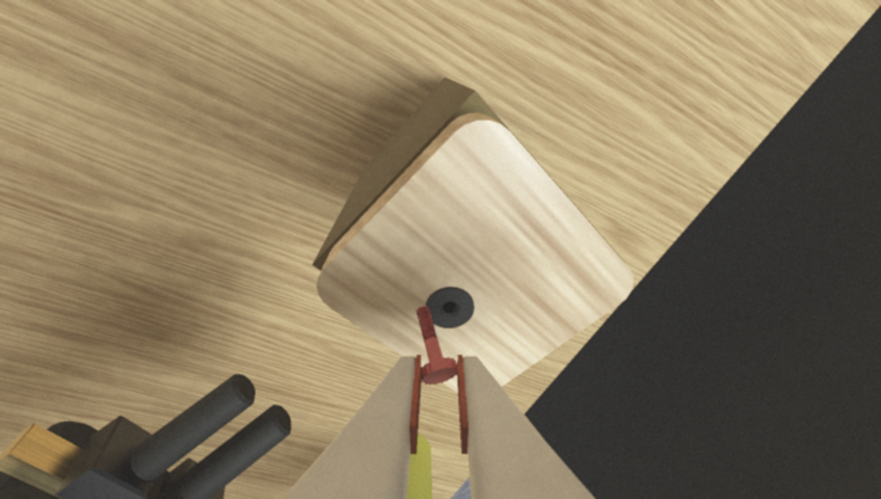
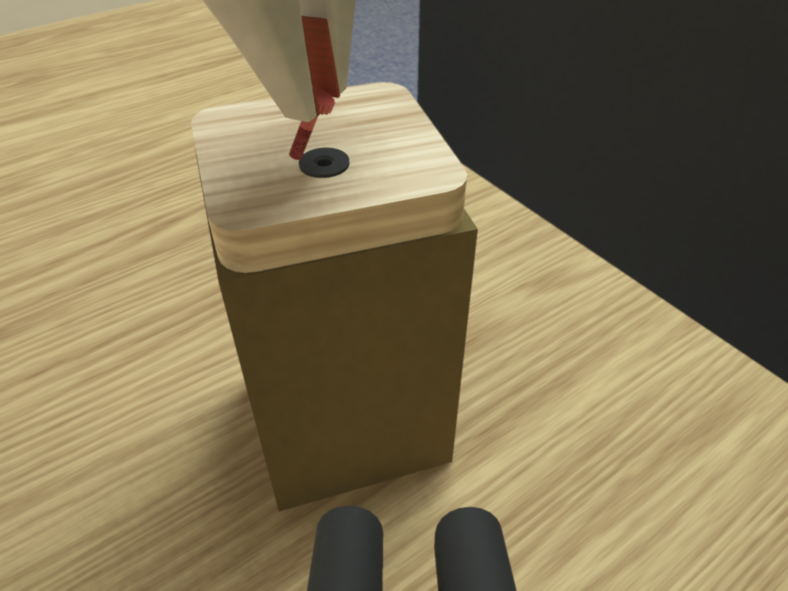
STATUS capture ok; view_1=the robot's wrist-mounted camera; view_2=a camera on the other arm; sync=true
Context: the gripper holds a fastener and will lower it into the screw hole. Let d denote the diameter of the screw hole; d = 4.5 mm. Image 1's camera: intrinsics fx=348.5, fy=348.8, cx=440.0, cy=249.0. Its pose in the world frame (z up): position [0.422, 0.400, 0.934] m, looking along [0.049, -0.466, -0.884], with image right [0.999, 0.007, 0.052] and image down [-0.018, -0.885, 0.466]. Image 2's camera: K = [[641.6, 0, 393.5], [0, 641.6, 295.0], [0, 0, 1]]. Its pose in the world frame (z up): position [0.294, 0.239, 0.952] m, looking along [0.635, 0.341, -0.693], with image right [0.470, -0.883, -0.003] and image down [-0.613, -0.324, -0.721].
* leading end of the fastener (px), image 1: (422, 309)
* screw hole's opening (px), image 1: (449, 309)
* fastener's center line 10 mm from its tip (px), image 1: (431, 340)
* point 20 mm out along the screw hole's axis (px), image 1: (455, 358)
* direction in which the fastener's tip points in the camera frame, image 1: [-0.26, -0.73, 0.63]
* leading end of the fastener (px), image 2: (295, 156)
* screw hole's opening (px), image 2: (324, 160)
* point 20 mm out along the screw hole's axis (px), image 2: (318, 97)
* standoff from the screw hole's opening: 4.9 mm
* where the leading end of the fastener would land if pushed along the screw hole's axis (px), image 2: (297, 171)
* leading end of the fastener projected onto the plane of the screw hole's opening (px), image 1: (422, 299)
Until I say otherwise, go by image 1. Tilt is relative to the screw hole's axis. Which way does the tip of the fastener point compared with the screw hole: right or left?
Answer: Left
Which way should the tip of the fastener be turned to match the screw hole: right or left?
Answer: Right
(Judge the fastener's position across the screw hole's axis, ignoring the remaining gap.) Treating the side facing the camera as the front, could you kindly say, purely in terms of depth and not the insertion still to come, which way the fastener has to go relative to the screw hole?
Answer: Toward the back
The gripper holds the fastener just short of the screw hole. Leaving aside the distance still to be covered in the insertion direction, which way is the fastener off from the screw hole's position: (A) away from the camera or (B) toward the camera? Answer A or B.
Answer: B
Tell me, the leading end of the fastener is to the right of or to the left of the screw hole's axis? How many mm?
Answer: 8.1 mm left
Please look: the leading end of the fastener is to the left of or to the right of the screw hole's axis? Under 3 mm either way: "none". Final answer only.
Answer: left
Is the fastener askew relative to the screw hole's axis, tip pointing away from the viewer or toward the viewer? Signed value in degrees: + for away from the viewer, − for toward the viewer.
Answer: -21.6
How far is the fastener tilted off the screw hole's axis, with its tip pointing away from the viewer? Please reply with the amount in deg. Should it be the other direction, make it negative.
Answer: -21.6
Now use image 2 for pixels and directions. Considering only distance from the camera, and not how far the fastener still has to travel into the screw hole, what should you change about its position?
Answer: Move it farther from the camera
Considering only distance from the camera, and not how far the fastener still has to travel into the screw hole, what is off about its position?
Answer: It is too close to the camera
